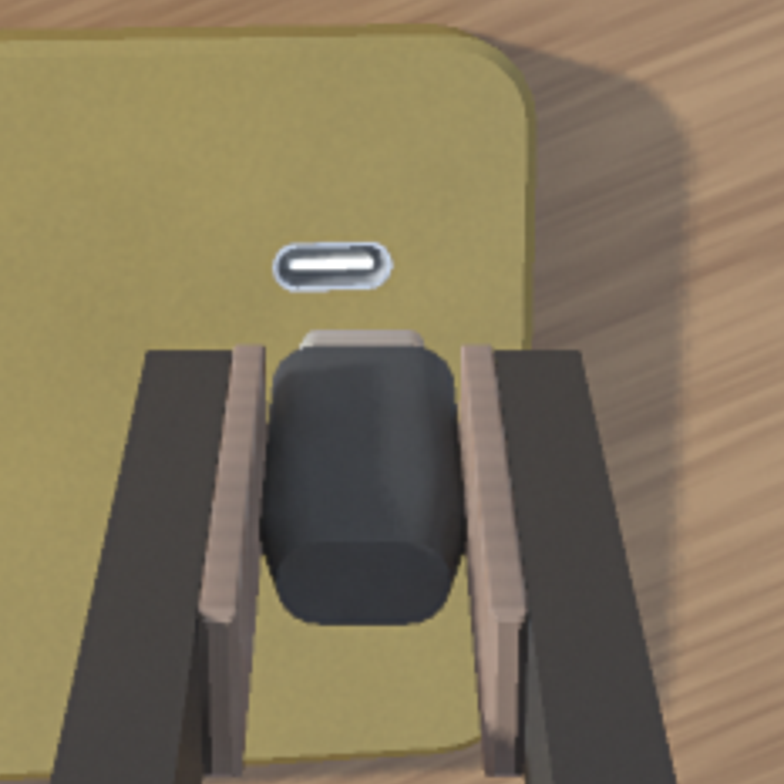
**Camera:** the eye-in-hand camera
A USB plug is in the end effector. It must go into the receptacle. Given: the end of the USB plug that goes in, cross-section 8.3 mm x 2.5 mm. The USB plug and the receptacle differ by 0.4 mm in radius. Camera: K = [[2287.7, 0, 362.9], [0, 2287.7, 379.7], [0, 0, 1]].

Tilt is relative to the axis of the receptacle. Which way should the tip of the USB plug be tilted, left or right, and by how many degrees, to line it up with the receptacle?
Left, 9 degrees
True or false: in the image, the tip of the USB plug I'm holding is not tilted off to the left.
True
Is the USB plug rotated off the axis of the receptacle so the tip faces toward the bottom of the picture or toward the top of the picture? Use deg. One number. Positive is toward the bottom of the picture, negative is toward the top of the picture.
-9
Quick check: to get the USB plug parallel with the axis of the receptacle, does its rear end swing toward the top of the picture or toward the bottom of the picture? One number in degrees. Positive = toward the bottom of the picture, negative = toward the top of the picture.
-9
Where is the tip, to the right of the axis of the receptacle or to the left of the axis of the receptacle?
Left
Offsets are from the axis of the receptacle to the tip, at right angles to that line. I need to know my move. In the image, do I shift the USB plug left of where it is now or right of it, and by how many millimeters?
Right of it, 2.5 mm
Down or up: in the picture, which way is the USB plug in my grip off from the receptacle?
up
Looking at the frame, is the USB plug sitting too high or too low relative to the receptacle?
Too high
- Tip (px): (363, 345)
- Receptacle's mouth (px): (332, 266)
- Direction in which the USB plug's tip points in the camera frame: [0.00, -0.40, 0.92]
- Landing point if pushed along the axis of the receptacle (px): (301, 247)
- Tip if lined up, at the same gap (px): (400, 367)
